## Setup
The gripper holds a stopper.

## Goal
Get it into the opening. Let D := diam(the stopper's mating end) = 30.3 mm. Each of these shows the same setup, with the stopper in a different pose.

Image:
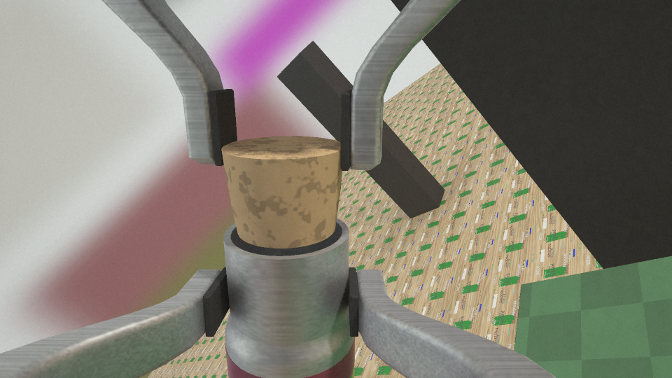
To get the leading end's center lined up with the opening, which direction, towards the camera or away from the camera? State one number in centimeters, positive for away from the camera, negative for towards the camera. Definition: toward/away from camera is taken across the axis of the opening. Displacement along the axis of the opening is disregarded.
0.00
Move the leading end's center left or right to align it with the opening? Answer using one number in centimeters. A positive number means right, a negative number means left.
0.00
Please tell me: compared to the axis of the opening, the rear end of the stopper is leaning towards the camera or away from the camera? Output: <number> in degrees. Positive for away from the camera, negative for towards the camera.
0.0
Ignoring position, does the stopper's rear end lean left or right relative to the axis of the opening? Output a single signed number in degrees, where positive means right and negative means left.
0.0
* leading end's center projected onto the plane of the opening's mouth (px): (287, 231)

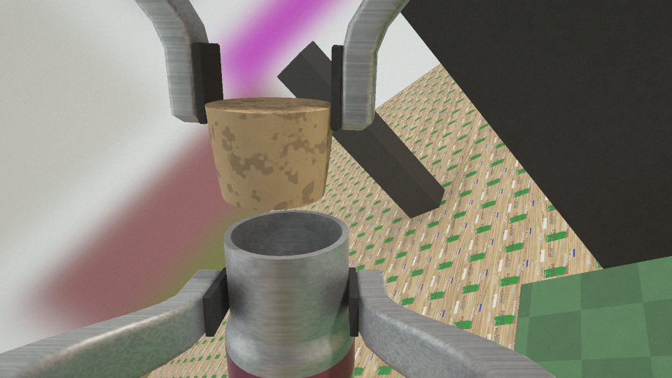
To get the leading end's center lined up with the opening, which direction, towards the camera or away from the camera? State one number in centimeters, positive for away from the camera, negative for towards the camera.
0.12
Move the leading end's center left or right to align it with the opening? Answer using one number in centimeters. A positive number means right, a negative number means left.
0.31
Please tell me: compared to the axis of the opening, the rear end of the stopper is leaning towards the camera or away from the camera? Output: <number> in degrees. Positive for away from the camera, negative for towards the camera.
-1.9
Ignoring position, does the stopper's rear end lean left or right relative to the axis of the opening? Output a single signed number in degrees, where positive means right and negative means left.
0.9
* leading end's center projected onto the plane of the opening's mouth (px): (276, 233)
